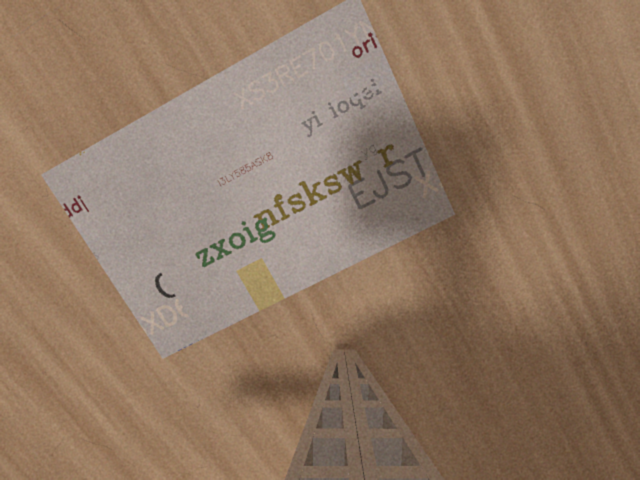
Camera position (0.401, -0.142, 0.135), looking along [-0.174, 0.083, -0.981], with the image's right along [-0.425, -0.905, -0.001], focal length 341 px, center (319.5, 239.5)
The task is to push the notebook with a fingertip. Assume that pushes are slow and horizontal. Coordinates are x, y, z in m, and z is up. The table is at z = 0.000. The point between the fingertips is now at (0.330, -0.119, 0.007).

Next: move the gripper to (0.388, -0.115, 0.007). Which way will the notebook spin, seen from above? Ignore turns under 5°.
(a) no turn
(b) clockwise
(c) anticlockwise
a

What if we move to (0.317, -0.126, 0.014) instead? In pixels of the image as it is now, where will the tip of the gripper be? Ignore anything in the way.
(374, 385)

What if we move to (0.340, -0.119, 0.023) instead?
(335, 356)

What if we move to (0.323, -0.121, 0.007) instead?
(354, 366)
